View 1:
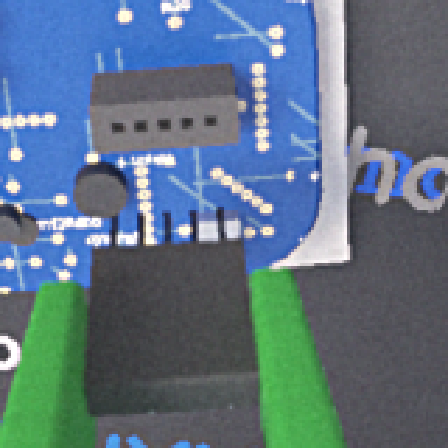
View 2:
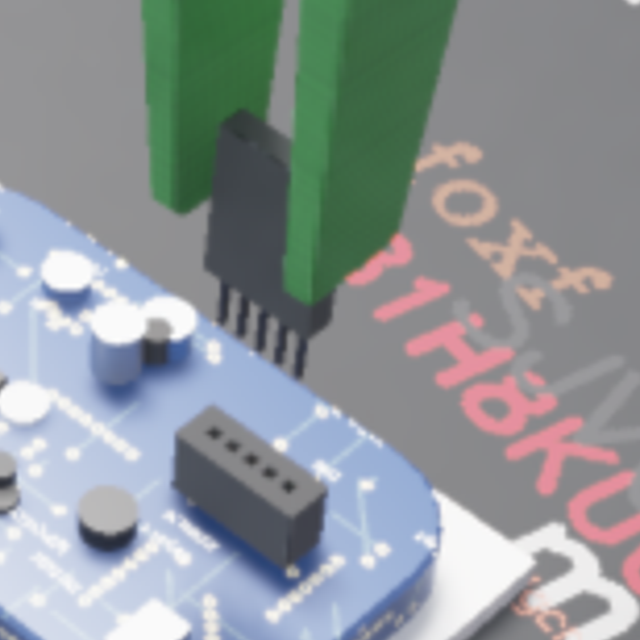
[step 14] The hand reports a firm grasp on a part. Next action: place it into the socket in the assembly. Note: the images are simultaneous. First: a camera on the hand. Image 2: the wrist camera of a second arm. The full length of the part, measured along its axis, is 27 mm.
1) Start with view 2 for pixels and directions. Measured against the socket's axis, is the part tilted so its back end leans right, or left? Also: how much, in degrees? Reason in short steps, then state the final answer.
Leading end at (259, 349)
20 mm back along its center line: (278, 202)
If it were straight, that would be at (274, 203)
The difference has a component of 3.4 px right
At about 10.47 px/mm, that's 3.4 / 10.47 = 0.3 mm
Its back end leans asin(0.3 / 20) = 1° that way, so its leading end points left
Final answer: 1 degree right
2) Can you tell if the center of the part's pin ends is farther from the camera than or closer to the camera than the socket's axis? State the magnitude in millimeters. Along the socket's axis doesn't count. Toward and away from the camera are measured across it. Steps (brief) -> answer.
View 2: leading end at (259, 349), socket at (251, 459)
View 1: leading end at (167, 214), socket at (164, 125)
Let g be the gap along the axis, d the offset away from view 2's camera, and s the offset to the right in view 2
s ≈ -0.3 mm
In view 2 it looks 10.8 mm out along the axis: 0.67 g + 0.74 d = 10.8
In view 1 it looks 8.7 mm out along the axis: 0.48 g - 0.66 d - 0.58 s = 8.7
Solving: g = 16.9 mm, d = -0.7 mm
Final answer: 0.7 mm closer
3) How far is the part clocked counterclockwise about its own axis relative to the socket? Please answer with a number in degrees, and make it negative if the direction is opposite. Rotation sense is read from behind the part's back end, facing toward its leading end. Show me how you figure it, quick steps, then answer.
Across its leading end, its midline runs from (219, 320) to (300, 378)
Matched to the socket, that would run from (218, 320) to (301, 378)
So it's rolled about 1° clockwise
Final answer: -1
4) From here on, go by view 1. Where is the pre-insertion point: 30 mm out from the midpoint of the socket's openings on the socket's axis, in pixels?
(166, 291)
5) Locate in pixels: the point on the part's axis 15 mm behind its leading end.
(170, 307)
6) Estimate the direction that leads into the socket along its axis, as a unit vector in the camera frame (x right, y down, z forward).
[-0.07, -0.34, 0.94]
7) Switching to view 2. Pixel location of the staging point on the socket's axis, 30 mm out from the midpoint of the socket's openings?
(273, 250)
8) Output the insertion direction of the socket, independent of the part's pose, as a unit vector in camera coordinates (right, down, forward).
[-0.01, 0.76, 0.64]
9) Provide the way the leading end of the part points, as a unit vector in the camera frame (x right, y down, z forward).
[-0.03, 0.77, 0.64]
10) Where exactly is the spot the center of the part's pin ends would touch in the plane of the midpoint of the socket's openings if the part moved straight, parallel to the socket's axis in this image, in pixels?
(247, 463)
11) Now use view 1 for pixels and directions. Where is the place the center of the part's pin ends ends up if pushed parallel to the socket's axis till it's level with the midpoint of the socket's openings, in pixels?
(166, 130)
